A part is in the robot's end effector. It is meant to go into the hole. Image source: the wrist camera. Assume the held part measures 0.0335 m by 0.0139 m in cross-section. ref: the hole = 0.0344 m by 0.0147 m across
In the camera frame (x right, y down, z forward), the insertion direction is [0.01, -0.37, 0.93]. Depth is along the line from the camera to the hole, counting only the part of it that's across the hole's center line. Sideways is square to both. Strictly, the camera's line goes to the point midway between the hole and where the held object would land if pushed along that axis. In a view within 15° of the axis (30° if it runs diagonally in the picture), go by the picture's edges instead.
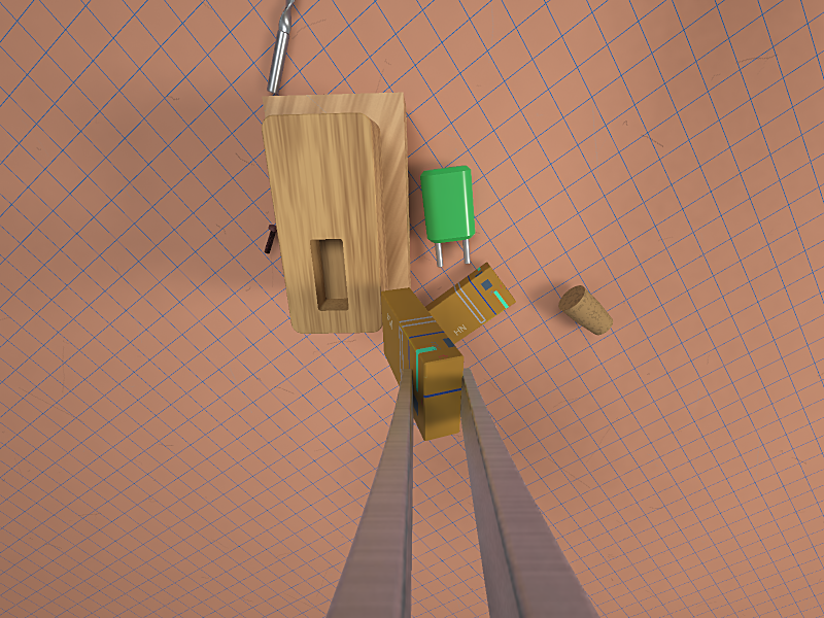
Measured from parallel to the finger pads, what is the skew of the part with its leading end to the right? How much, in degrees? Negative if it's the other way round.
-18
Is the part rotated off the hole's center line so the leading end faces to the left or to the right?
left
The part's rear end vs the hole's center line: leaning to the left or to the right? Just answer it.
right
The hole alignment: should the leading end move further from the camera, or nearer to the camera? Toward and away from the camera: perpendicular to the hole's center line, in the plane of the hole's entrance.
nearer
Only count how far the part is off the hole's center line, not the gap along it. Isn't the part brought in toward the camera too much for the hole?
No
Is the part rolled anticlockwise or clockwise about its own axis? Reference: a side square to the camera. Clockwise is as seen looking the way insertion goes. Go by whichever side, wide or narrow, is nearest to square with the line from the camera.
clockwise
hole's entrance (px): (330, 276)
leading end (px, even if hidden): (396, 321)
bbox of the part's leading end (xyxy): [381, 287, 410, 352]
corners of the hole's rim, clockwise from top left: (309, 239), (342, 238), (349, 310), (318, 310)
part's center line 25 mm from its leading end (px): (412, 348)
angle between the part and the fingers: 19 degrees
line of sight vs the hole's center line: 21 degrees
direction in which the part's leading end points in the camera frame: [-0.30, -0.42, 0.86]
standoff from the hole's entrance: 3.4 mm
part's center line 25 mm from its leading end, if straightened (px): (393, 345)
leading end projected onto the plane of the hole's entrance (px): (396, 318)
